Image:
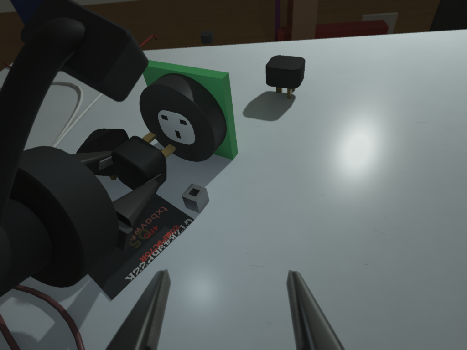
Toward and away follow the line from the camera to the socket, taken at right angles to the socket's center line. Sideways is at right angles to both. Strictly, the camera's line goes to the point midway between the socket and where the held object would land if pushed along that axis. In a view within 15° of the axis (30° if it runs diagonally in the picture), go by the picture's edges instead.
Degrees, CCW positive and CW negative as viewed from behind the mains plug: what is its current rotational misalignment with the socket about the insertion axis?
-18.2°

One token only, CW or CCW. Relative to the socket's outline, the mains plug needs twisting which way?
CCW

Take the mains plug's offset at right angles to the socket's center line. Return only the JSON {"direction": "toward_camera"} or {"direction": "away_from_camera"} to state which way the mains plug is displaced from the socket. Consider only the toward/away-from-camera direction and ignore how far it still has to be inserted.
{"direction": "away_from_camera"}

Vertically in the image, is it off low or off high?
Low

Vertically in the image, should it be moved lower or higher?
Higher

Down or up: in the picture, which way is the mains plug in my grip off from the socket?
down

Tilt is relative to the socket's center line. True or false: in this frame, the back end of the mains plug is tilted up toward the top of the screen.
True

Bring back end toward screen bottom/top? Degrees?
Toward screen bottom, 2.7°
